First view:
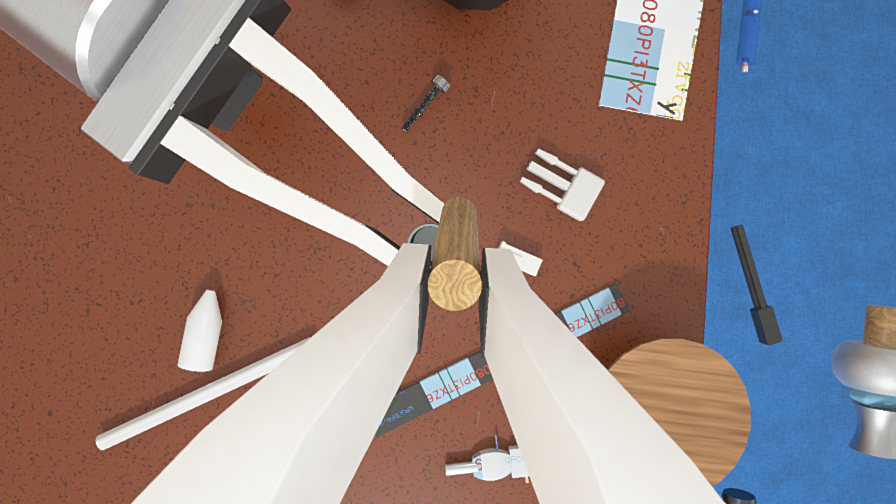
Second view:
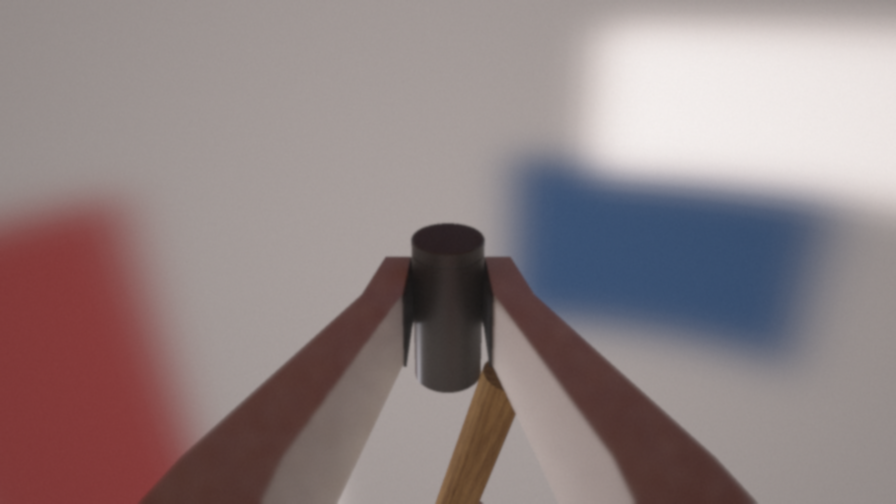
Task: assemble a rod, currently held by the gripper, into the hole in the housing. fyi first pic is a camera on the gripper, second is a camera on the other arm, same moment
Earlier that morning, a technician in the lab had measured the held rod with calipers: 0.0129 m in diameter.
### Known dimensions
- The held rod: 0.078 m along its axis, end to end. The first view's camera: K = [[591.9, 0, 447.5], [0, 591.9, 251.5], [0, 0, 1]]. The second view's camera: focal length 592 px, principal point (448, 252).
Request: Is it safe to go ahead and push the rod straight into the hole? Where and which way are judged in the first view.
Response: No. Tilt the rod's rear end 3° to the right and 14° toward the top of the picture, pivoting on its tip. Shift the rod 11 mm to the left and 12 mm toward the bottom of the picture. Then guide it straight in.
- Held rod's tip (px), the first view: (458, 214)
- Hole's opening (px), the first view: (429, 246)
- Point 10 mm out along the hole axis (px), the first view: (429, 247)
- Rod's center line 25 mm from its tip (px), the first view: (457, 231)
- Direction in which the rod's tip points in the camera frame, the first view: [0.03, -0.28, 0.96]
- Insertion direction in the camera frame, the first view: [-0.02, -0.04, 1.00]
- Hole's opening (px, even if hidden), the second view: (447, 372)
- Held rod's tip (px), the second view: (506, 374)
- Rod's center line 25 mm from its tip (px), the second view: (482, 435)
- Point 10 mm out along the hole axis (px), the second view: (447, 401)
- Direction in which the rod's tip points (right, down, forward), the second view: [0.22, -0.82, -0.53]
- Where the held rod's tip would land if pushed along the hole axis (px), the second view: (506, 368)
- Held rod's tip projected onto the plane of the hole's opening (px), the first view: (458, 214)
